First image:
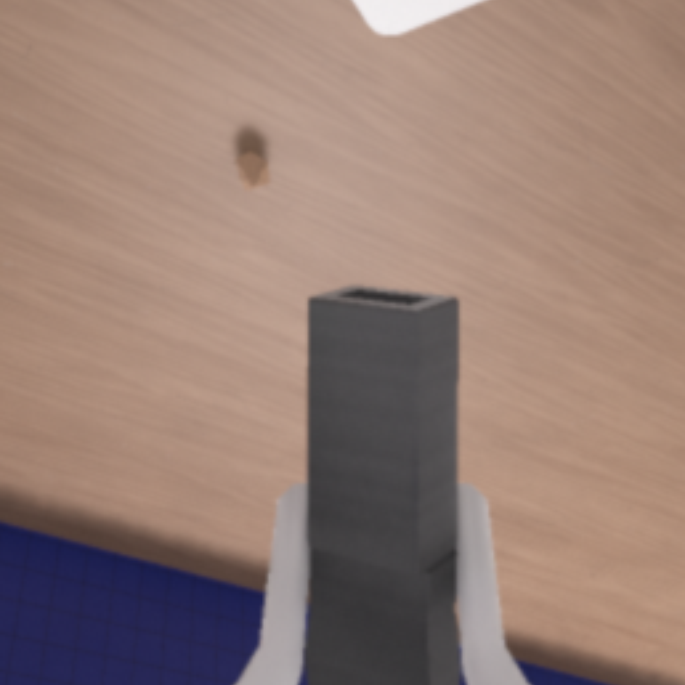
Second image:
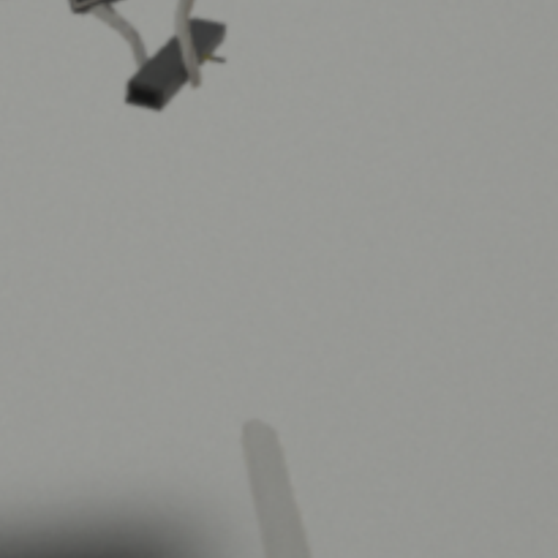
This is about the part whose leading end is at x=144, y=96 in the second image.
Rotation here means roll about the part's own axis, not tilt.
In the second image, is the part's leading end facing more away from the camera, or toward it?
toward
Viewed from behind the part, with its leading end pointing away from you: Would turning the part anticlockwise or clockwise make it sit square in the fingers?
clockwise
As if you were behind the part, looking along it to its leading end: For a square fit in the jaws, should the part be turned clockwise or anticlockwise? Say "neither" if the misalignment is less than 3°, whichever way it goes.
clockwise
